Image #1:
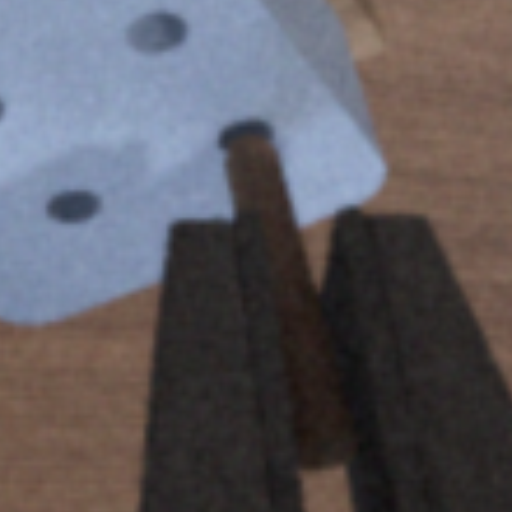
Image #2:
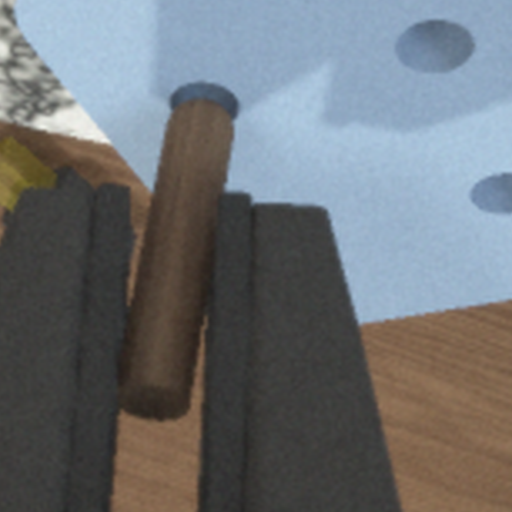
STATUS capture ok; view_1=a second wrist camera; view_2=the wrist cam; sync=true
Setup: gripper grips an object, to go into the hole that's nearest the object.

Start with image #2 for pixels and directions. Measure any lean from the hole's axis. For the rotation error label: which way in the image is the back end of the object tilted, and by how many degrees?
Left, 2°
